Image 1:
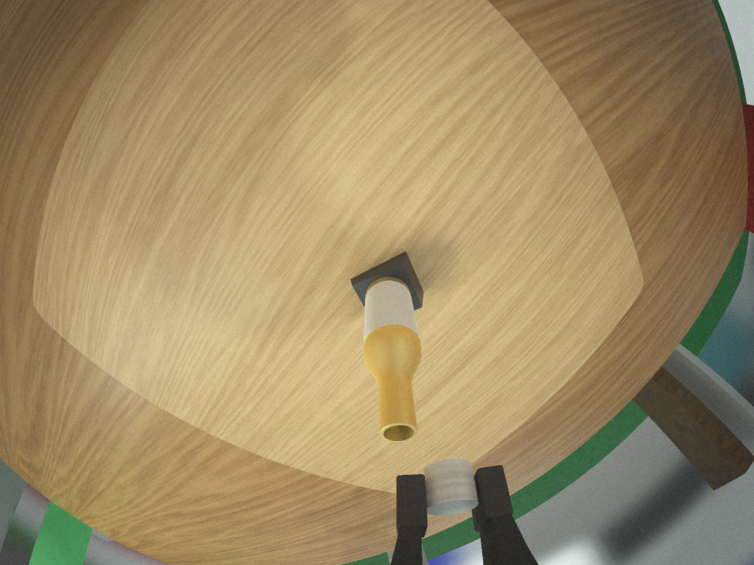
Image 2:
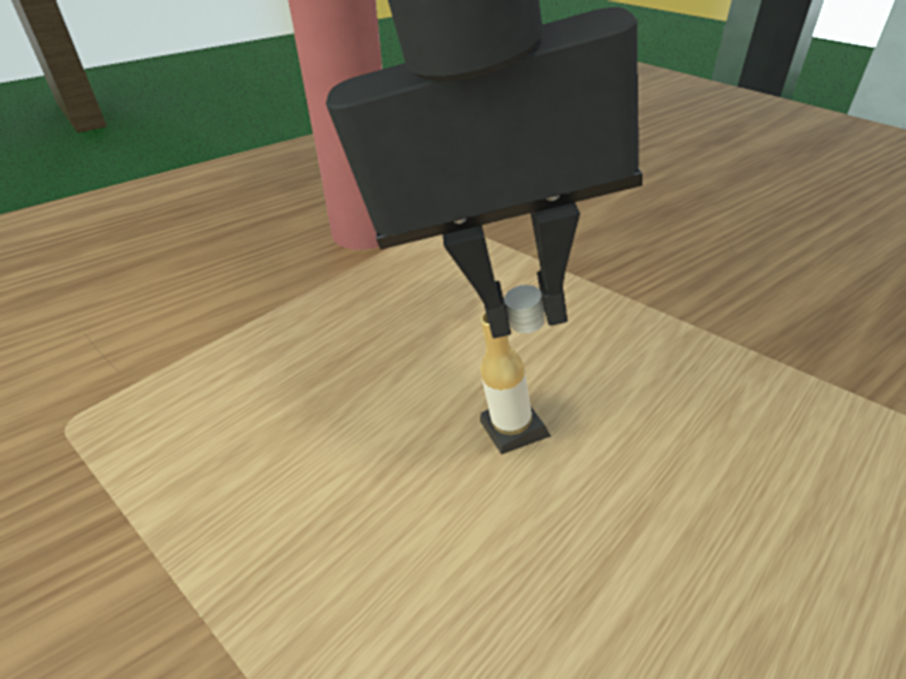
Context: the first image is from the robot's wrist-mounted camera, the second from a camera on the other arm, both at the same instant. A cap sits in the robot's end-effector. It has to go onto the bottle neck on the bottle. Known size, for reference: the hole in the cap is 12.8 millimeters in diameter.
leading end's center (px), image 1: (447, 468)
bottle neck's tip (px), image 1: (398, 433)
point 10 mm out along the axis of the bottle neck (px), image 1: (400, 461)
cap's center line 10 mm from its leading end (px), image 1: (450, 495)
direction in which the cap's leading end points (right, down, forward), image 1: [0.03, -0.48, 0.87]
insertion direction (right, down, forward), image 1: [-0.01, -0.48, 0.88]
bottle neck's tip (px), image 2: (492, 317)
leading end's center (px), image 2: (527, 321)
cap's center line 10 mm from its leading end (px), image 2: (524, 304)
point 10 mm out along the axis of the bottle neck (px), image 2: (489, 301)
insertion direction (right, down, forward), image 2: [0.19, 0.71, 0.68]
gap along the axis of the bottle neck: 7.1 mm
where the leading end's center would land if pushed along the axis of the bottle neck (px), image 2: (528, 332)
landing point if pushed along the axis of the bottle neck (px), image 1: (444, 451)
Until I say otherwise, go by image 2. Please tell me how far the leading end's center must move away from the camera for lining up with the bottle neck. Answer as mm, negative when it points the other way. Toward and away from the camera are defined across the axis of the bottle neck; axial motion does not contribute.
14.6
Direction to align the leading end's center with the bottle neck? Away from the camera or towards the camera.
away
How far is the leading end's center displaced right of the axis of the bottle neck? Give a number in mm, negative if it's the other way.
15.8
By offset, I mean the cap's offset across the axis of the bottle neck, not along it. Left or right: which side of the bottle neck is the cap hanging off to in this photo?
right
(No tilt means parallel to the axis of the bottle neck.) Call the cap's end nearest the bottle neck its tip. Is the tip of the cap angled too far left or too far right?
Too far right
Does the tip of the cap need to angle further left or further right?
Further left
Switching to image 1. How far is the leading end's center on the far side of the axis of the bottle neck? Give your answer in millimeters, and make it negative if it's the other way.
16.6
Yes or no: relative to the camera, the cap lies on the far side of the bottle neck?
Yes
